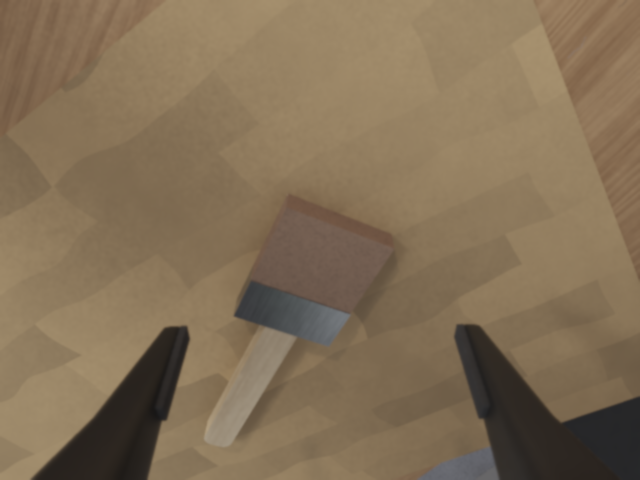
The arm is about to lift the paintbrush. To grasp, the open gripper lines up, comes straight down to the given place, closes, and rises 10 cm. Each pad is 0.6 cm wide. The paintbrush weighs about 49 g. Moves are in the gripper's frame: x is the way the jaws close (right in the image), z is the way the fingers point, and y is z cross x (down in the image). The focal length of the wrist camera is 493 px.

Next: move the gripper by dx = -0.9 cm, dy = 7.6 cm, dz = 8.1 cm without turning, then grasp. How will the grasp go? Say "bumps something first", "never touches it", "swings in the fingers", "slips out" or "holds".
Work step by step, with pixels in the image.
Open fingertips: [227, 321] and [381, 320]
Their height above the table: 0.8 cm
Way in: clear.
The fingers overlap it by 0.5 cm from their tips.
Width at the pads: 4.2 cm
Once gripped, the pads press on it about 25° from head-on.
Weight: about 49 g
Center of mass: [283, 322], 0.7 cm horizontally from the middle of where it's gripped
The pads can hold that.
Answer: holds
